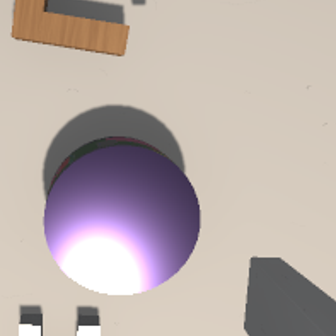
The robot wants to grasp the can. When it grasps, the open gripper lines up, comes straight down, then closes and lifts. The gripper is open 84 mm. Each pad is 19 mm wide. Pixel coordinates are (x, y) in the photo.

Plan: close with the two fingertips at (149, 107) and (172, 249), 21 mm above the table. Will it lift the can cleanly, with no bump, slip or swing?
No
